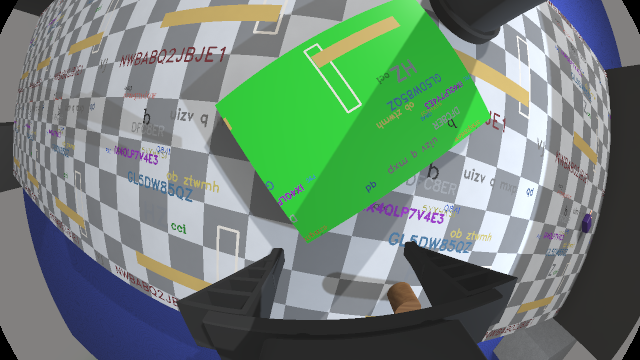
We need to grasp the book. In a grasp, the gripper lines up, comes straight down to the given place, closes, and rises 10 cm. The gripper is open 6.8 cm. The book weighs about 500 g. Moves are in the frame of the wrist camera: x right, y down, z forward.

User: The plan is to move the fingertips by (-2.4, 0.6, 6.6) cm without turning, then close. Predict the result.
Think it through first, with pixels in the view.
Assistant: Open fingertips: (269, 235) and (348, 233)
Their height above the table: 1.5 cm
Way in: clear.
The fingers overlap it by 0.8 cm from their tips.
They meet a corner or a slope.
That's too steep for friction to hold.
Answer: It slips out as the fingers close.

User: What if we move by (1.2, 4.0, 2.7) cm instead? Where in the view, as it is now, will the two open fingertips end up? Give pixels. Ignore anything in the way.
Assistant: (309, 293) and (401, 286)

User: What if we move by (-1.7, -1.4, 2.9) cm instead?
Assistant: (267, 220) and (366, 217)

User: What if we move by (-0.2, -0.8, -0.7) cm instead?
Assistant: (278, 243) and (406, 237)

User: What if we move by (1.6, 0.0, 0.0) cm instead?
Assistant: (313, 255) and (428, 246)
